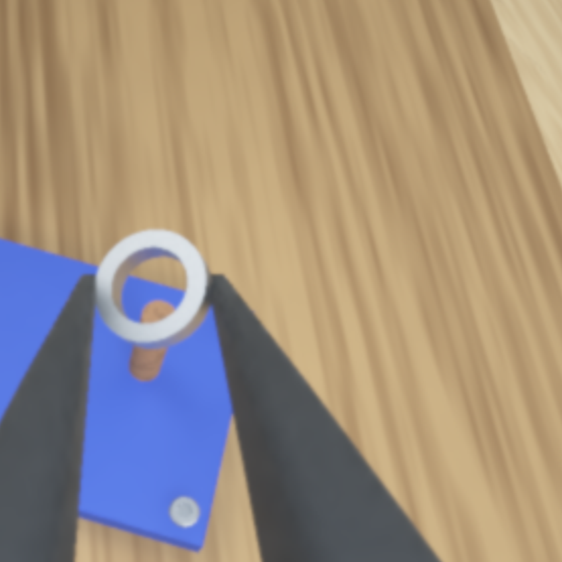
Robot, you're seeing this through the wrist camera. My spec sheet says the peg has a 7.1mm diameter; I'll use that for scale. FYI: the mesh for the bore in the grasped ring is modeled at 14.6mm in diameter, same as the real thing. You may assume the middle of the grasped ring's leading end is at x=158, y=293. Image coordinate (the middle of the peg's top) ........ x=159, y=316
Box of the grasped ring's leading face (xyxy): [105, 240, 213, 349]
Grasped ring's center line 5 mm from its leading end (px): x=149, y=285
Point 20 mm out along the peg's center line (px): x=175, y=265
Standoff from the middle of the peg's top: 10.7 mm
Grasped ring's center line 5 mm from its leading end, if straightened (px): x=162, y=280
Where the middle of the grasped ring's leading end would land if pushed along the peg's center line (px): x=150, y=319
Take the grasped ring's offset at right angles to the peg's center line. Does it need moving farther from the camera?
Yes.
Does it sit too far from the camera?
No.
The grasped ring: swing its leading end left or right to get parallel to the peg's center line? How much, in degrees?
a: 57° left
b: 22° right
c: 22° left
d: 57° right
c
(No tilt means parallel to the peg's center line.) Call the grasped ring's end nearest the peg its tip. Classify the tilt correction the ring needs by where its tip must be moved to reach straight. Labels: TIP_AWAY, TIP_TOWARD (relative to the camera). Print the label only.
TIP_TOWARD
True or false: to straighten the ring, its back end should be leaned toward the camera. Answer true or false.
false
